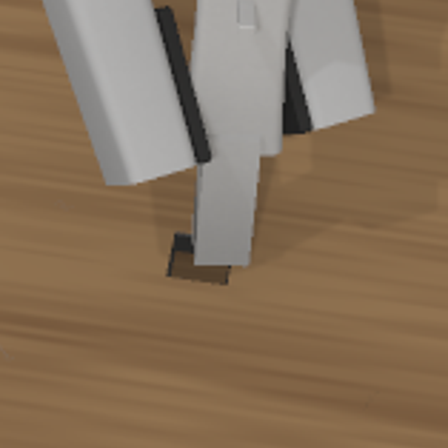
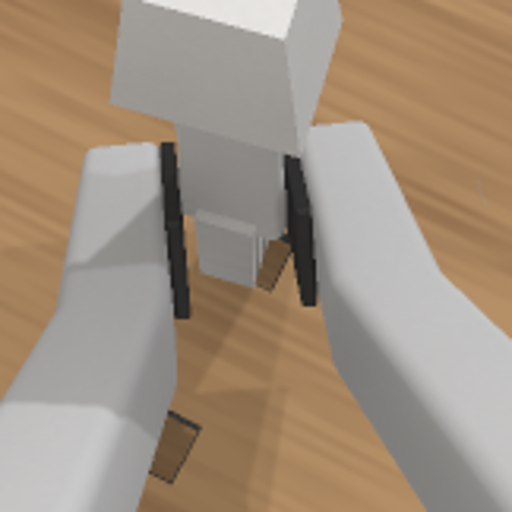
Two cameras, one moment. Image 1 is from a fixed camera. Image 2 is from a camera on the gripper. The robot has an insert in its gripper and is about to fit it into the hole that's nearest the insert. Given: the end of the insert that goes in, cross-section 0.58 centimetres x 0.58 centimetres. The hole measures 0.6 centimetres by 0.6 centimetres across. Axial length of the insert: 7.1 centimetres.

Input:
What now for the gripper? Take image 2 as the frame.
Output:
Roll the insert 10° clockwise, as seen from its top. Shift the insert 0.0023 m to the right and 0.0005 m further from the camera. Then guide it straight in.
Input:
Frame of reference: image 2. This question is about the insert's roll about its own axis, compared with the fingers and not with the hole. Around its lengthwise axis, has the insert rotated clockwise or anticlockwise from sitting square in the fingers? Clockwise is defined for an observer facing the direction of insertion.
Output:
clockwise
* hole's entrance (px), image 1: (200, 258)
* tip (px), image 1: (220, 246)
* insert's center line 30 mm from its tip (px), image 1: (239, 45)
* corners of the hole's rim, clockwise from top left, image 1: (177, 233), (233, 241), (225, 283), (168, 275)
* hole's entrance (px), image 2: (257, 252)
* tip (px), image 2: (235, 255)
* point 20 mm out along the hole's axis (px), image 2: (257, 193)
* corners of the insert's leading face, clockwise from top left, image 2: (216, 222), (269, 237), (253, 289), (200, 273)
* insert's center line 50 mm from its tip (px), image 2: (227, 77)
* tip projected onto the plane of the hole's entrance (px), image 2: (235, 257)
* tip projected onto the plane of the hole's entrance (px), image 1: (219, 250)
